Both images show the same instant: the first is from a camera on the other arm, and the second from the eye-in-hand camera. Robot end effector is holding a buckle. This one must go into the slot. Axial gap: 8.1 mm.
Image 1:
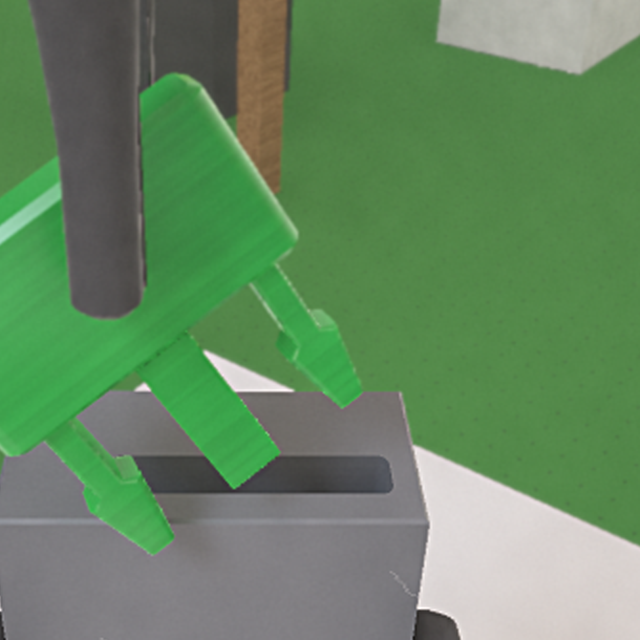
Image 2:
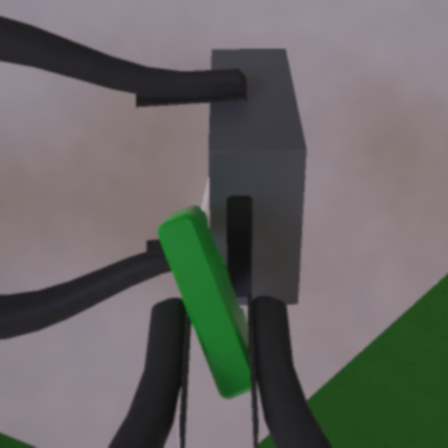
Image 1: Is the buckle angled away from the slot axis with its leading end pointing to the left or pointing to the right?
right
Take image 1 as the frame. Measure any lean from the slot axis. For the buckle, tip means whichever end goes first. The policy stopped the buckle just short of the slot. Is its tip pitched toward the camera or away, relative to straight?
Its tip is pitched away from the camera.
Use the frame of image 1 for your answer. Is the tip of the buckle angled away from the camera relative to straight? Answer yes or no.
yes
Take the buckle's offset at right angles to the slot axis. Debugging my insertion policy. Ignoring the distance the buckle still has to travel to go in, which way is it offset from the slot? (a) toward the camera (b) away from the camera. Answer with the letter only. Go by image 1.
a
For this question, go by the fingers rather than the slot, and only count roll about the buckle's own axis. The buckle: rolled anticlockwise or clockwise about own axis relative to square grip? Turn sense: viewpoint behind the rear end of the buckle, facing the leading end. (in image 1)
anticlockwise
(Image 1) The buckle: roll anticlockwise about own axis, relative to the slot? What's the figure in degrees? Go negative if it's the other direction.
22
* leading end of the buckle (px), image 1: [251, 461]
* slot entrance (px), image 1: [250, 474]
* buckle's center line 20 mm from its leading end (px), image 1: [158, 345]
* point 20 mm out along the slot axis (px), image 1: [253, 346]
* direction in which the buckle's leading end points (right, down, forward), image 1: [0.50, 0.71, 0.50]
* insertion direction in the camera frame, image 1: [-0.02, 0.84, 0.54]
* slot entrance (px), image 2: [239, 248]
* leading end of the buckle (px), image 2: [215, 268]
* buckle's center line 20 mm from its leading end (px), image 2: [212, 283]
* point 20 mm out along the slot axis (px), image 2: [241, 301]
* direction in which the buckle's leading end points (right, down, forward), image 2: [-0.02, 0.09, 1.00]
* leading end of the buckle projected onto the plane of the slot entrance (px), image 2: [216, 248]
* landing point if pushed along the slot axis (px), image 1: [249, 511]
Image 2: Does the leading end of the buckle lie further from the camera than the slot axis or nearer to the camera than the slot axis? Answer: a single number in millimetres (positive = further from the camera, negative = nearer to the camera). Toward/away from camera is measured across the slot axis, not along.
-0.3
